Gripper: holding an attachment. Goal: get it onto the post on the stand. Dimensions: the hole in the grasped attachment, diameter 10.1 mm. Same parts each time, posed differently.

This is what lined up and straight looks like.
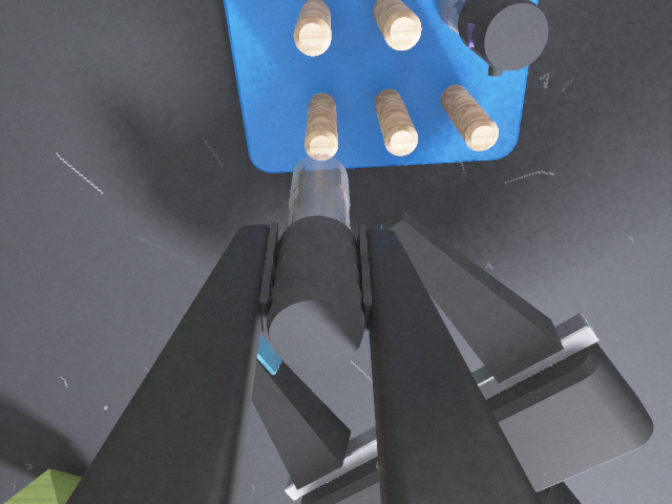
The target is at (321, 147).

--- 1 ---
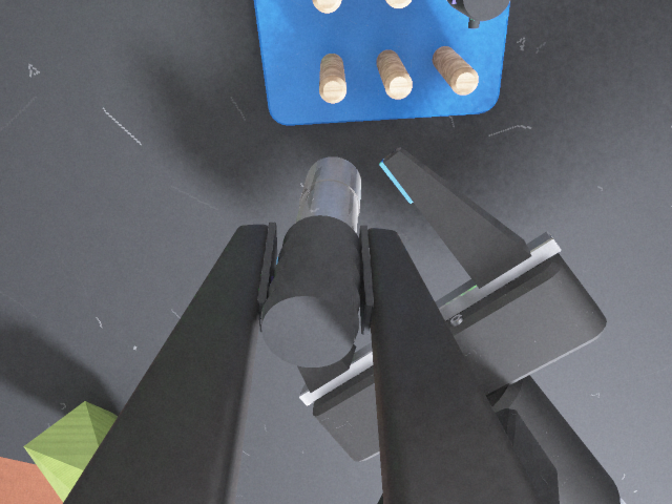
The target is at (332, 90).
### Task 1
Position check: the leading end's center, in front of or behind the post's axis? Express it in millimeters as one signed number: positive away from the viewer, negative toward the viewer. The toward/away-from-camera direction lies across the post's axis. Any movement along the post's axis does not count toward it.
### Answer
5.7
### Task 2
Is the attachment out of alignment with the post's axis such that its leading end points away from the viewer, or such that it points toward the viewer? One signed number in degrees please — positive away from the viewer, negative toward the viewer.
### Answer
1
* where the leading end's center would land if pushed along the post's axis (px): (331, 107)

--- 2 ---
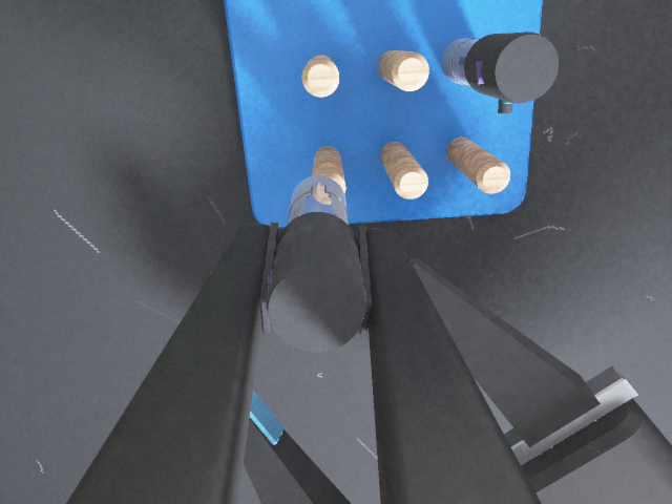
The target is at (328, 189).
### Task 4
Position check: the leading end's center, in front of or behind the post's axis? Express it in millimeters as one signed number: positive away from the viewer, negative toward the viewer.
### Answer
-0.2
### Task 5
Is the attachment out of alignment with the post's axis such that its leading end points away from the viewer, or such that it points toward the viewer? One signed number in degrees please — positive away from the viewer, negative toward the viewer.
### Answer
0
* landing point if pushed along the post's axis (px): (319, 188)

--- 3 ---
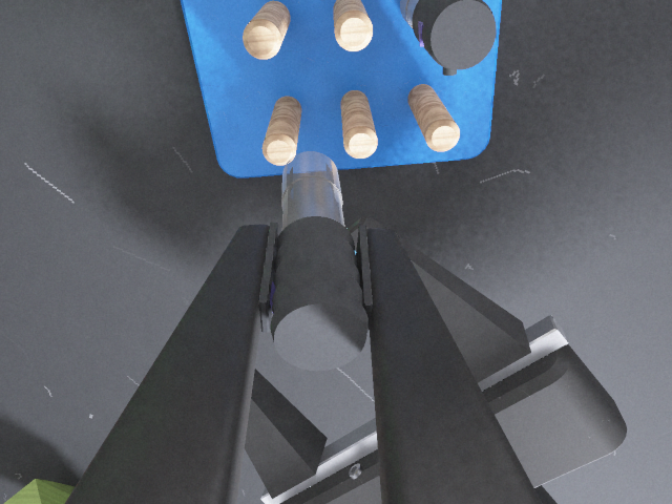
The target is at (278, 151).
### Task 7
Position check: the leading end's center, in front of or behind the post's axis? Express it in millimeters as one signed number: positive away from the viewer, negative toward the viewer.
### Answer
-2.6
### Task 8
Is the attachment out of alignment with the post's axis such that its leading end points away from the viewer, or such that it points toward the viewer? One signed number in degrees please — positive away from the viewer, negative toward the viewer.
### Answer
-1
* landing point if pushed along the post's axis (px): (312, 148)

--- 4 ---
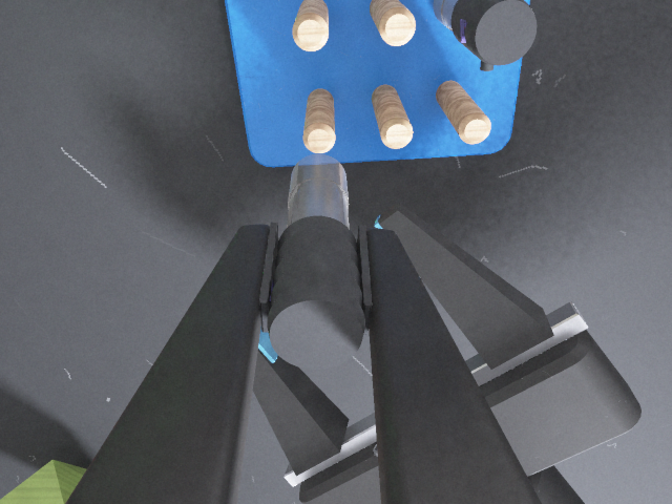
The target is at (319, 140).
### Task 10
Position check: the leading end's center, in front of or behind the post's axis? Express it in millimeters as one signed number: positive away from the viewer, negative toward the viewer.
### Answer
0.0
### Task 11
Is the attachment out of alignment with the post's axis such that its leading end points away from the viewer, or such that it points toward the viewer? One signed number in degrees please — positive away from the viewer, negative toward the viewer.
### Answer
0
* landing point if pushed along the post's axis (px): (320, 140)
